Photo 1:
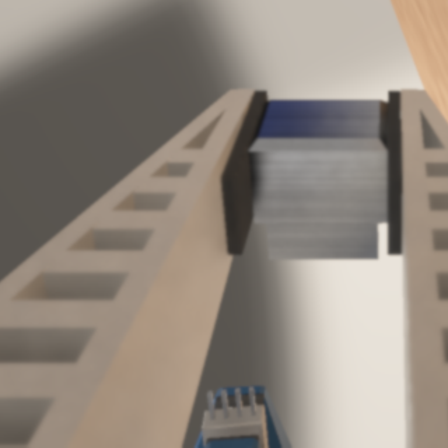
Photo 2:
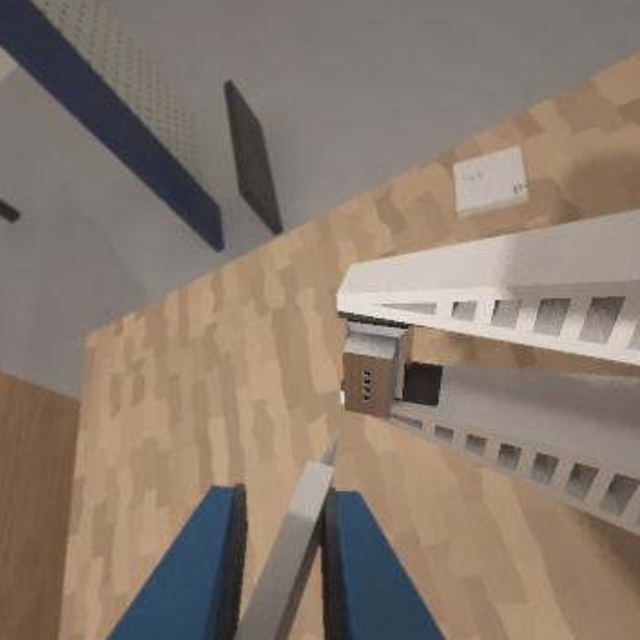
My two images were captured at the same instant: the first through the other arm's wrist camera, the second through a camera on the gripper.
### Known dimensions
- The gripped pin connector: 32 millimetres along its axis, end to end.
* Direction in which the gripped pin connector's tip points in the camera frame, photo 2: [0.37, -0.59, 0.71]
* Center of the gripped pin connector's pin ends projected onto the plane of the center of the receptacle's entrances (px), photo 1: (214, 249)
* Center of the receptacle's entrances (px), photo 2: (366, 386)

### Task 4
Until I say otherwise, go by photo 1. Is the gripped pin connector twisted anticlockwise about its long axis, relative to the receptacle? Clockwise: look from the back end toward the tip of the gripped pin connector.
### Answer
No
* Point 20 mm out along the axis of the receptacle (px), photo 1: (330, 322)
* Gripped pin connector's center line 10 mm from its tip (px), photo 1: (234, 428)
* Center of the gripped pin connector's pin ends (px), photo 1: (230, 390)
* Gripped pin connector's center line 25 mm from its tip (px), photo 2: (267, 627)

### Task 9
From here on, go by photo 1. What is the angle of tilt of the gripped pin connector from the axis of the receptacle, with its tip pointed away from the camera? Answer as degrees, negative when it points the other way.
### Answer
0
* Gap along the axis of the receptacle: 33.4 mm

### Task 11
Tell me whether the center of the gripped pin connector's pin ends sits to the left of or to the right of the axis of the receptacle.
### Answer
Left

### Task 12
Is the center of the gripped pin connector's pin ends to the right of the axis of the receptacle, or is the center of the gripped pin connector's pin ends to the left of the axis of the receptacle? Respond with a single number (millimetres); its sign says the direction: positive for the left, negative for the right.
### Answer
19.0
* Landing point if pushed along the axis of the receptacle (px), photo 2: (382, 319)
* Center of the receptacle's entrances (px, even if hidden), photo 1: (326, 235)
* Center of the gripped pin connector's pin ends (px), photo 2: (334, 449)
